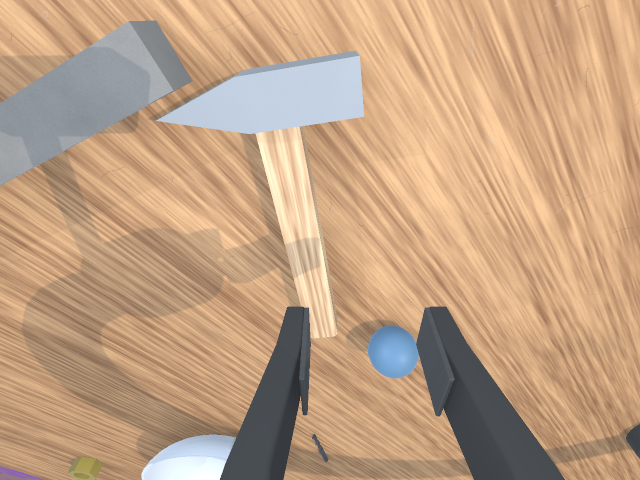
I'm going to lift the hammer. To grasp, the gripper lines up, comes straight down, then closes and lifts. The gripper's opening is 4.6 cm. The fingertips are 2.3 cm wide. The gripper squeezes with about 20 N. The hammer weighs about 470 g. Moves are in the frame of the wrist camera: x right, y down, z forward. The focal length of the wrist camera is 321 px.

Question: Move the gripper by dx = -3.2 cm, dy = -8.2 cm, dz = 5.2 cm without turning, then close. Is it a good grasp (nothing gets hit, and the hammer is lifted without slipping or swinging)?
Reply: Yes
